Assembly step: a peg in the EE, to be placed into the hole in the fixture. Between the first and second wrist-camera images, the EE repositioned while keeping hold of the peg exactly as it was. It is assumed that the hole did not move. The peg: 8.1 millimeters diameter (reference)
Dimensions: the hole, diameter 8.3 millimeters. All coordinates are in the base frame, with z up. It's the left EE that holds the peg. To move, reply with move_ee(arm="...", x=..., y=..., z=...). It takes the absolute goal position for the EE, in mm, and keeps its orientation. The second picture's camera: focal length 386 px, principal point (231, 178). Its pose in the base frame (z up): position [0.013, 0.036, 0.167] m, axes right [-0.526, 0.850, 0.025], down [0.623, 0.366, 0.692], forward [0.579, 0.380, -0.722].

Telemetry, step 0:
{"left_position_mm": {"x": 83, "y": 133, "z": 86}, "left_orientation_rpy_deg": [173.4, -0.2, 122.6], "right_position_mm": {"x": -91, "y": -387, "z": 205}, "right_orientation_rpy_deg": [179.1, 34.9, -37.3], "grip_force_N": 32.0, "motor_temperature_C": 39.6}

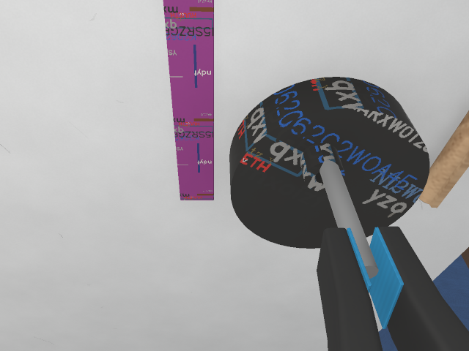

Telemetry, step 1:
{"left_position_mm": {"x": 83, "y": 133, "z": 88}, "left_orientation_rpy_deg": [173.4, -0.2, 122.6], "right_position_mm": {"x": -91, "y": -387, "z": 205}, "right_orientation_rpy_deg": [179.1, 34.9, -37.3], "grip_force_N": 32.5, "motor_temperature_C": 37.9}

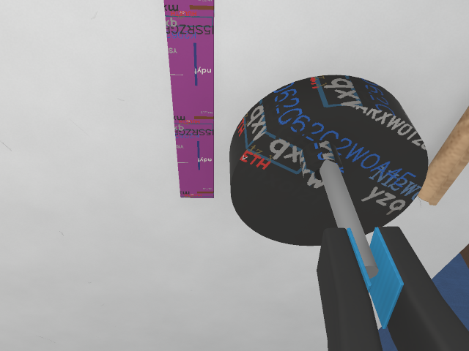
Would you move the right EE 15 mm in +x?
move_ee(arm="right", x=-76, y=-387, z=205)

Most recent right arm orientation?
[179.1, 34.9, -37.3]
